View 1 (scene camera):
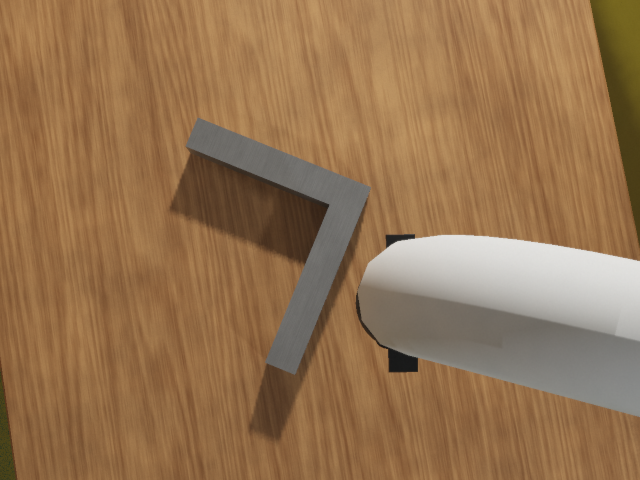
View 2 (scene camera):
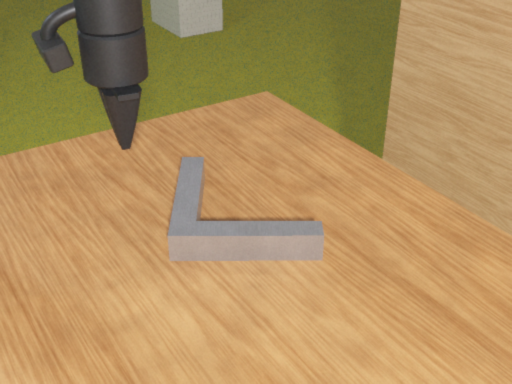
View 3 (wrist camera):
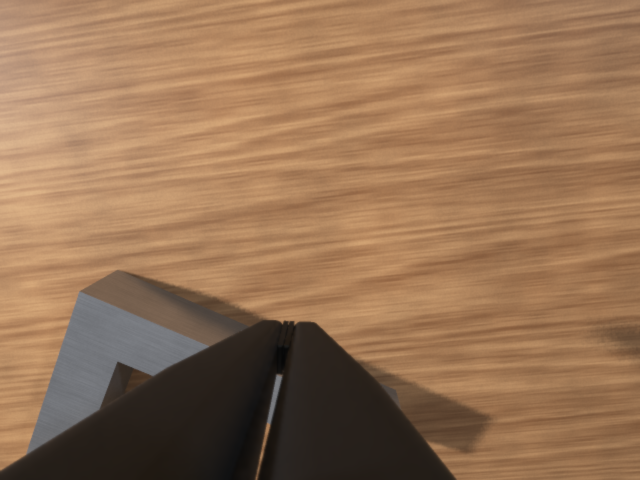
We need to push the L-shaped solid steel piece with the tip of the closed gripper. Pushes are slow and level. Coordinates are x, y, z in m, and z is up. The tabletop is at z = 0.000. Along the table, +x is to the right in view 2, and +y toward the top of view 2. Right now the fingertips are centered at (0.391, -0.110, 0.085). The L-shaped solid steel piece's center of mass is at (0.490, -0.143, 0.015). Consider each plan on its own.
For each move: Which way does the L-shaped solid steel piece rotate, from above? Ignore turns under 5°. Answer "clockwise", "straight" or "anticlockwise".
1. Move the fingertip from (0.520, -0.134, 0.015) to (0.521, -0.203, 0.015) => clockwise
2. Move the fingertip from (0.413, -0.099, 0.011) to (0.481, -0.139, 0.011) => straight
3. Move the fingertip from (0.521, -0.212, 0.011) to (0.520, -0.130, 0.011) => anticlockwise
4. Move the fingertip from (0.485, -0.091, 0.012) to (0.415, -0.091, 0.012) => anticlockwise
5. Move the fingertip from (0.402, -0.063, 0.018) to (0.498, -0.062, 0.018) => clockwise
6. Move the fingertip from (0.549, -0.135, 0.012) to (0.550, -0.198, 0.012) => clockwise
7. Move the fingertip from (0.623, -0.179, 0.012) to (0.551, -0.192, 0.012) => clockwise
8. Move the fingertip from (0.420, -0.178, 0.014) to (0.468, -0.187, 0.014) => anticlockwise
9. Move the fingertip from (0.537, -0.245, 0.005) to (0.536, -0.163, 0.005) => anticlockwise
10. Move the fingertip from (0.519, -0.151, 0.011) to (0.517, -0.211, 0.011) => clockwise
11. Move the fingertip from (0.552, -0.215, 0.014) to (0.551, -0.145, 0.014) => anticlockwise
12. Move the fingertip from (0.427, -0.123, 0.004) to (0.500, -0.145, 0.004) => straight
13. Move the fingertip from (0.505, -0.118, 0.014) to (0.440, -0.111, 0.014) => anticlockwise
